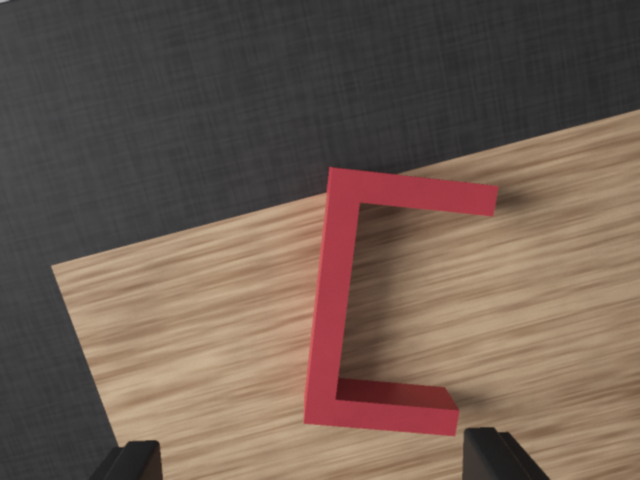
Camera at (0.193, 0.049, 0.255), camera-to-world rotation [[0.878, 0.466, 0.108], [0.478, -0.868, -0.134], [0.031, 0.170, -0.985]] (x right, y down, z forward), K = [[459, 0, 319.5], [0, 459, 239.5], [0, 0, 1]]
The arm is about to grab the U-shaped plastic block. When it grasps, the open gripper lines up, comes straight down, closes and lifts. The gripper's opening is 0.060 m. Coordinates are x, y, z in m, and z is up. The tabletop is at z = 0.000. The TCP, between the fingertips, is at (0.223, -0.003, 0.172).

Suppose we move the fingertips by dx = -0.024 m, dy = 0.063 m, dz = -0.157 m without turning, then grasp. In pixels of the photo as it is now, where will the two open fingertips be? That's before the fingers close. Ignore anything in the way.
(267, 150) and (384, 147)

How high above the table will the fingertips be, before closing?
0.015 m

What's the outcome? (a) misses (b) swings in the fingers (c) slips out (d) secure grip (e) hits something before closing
a
